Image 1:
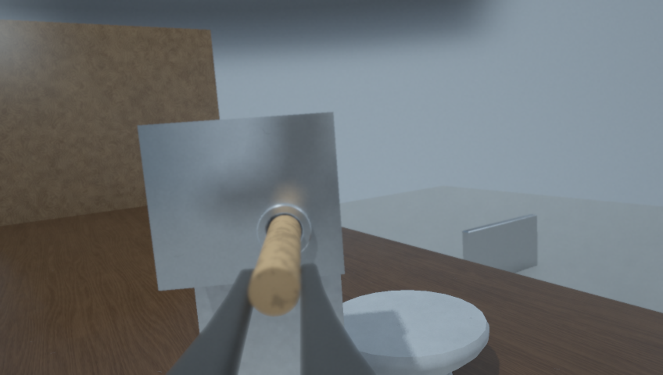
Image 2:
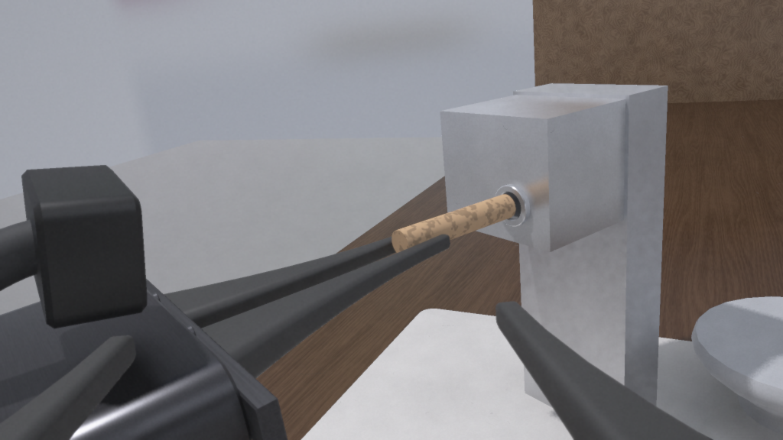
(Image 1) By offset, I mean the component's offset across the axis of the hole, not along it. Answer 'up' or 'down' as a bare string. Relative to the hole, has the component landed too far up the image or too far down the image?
up
